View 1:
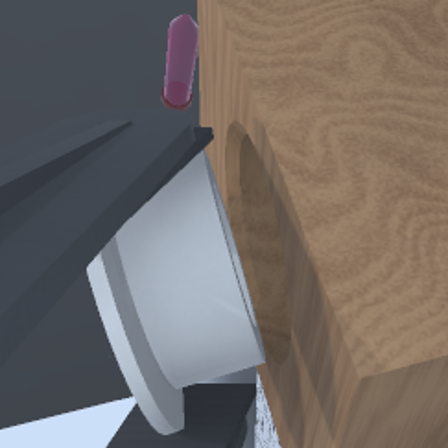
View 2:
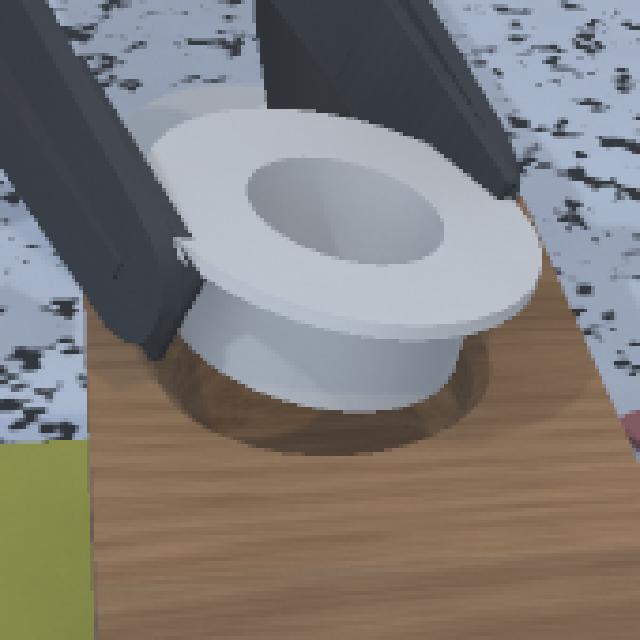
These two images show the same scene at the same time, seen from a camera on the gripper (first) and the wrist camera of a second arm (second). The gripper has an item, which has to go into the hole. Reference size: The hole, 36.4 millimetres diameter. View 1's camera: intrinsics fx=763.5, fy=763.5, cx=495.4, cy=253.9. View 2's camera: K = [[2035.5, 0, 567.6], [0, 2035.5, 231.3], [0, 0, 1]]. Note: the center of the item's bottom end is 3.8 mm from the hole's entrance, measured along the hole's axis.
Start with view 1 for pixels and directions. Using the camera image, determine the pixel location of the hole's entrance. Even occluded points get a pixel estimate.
[255, 244]
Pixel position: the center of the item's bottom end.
[235, 255]
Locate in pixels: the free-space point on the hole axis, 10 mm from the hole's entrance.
[191, 256]
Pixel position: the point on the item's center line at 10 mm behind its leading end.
[170, 272]
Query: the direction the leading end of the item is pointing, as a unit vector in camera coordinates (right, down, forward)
[0.92, -0.26, 0.28]
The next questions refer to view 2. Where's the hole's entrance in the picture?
[324, 359]
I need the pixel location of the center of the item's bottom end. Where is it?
[314, 323]
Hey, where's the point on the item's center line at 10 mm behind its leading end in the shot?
[334, 254]
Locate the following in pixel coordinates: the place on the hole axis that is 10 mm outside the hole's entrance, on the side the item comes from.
[327, 288]
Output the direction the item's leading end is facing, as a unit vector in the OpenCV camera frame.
[-0.29, 0.84, 0.45]
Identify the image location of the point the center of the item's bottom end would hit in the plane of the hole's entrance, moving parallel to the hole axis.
[313, 350]
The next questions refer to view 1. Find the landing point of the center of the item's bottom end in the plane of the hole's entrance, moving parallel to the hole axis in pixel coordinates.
[259, 251]
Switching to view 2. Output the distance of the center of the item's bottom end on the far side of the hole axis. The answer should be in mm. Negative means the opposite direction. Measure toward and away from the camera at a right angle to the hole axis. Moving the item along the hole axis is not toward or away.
2
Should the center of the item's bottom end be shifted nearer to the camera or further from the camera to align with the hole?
nearer
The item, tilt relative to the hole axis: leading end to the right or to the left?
left
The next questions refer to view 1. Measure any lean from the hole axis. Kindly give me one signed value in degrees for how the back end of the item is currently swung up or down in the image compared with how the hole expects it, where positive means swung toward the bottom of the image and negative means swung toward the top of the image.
+5°
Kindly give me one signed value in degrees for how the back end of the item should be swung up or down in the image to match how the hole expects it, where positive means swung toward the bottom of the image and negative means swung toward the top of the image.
-5°
